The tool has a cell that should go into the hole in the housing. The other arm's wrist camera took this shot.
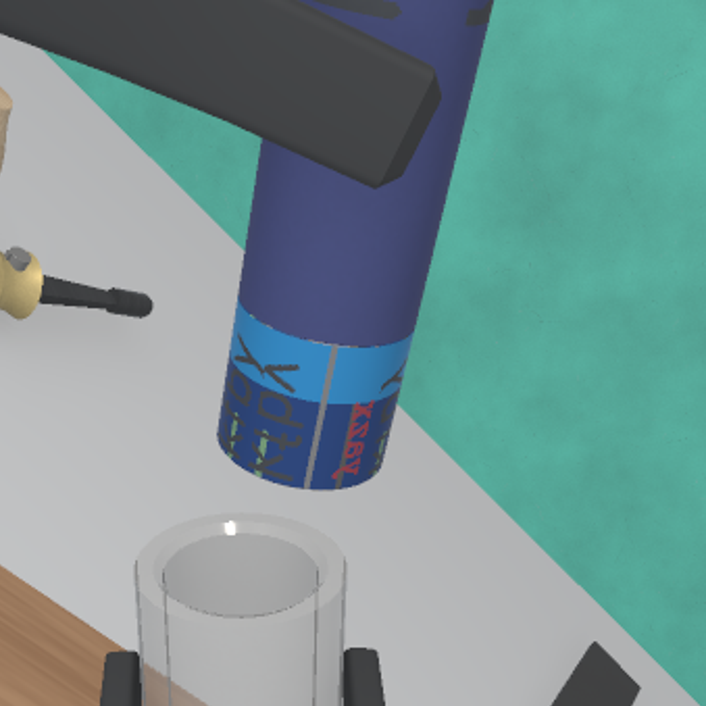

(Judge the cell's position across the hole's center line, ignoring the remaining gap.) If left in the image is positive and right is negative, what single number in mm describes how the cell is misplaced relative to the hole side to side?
-7.8 mm

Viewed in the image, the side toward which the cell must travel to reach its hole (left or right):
Left

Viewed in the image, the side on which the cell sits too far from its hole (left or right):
Right

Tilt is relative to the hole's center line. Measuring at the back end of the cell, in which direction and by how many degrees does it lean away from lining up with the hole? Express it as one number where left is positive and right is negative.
-9°

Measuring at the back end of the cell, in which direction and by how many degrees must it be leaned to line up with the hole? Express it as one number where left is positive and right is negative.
+9°

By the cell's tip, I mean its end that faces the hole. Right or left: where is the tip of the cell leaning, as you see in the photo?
left

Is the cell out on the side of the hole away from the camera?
No

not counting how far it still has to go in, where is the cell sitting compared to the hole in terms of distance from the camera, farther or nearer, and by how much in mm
nearer, 6.4 mm

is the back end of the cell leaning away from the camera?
no
